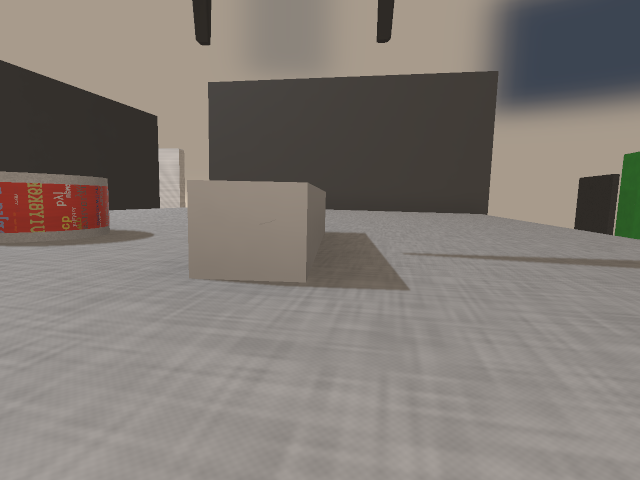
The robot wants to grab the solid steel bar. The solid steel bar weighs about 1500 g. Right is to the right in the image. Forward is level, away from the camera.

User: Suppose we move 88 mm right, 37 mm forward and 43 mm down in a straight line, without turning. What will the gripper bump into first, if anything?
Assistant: Nothing
